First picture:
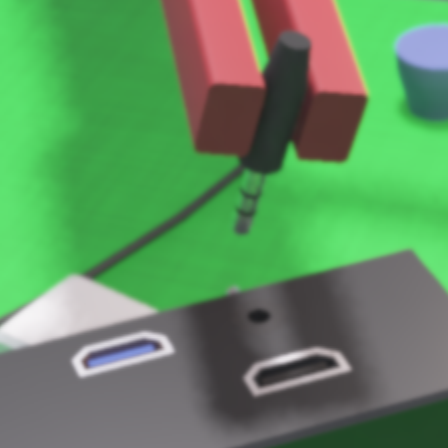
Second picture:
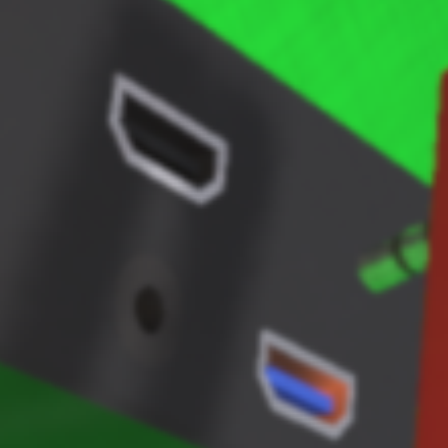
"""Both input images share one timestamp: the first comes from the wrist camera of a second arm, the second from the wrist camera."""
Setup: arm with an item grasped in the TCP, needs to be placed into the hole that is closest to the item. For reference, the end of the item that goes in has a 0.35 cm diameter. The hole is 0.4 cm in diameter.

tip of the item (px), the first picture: (239, 230)
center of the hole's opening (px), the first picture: (259, 316)
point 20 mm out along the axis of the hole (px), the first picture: (258, 218)
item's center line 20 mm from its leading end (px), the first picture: (269, 128)
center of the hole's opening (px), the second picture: (148, 309)
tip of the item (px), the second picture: (368, 273)
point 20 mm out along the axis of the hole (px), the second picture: (348, 271)
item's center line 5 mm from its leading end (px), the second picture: (412, 251)
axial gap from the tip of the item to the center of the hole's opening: 0.019 m
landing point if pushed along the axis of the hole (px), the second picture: (177, 310)
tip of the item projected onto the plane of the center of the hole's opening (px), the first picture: (240, 325)
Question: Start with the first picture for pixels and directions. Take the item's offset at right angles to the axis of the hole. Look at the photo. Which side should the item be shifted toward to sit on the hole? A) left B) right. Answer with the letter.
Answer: B
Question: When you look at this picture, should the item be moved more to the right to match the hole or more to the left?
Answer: right
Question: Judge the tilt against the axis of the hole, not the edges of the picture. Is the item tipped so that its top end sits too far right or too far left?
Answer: right
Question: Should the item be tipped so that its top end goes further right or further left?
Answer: left
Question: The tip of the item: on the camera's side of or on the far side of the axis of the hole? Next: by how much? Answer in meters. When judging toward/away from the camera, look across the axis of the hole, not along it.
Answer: 0.002 m to the camera's side
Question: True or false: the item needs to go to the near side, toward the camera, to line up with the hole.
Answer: False
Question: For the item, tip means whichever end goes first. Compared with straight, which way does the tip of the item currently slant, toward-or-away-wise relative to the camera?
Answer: Away from the camera
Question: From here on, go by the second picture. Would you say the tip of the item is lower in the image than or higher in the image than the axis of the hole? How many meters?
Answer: 0.000 m
